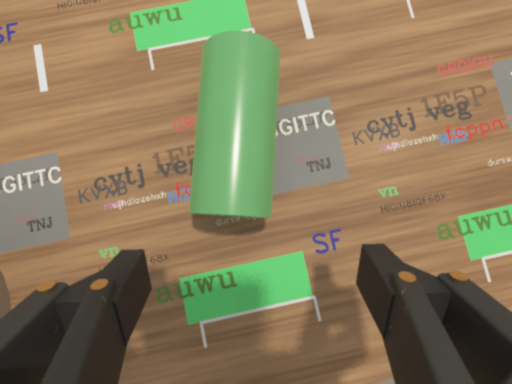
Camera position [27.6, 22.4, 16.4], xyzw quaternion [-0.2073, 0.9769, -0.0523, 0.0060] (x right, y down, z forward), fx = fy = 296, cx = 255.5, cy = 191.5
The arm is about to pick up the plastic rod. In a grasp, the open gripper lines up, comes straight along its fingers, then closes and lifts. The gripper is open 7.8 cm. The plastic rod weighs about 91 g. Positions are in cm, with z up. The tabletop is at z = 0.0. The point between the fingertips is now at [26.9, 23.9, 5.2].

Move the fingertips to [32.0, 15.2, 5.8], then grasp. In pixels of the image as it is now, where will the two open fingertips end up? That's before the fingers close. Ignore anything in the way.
[122, 7] and [325, 4]

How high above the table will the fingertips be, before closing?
5.8 cm

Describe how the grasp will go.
The fingers miss it, and close on air.

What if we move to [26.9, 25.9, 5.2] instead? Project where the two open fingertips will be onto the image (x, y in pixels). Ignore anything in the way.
[125, 323] and [339, 317]

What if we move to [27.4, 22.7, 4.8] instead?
[153, 235] and [355, 230]
